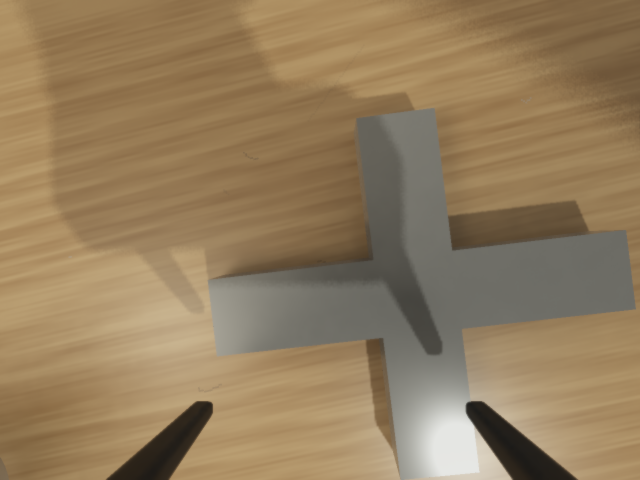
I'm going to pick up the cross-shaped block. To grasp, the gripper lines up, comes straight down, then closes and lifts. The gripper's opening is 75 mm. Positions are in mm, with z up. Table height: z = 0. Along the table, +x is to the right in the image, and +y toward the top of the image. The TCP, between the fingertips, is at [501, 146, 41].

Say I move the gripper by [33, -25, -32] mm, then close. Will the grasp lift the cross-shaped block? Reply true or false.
true
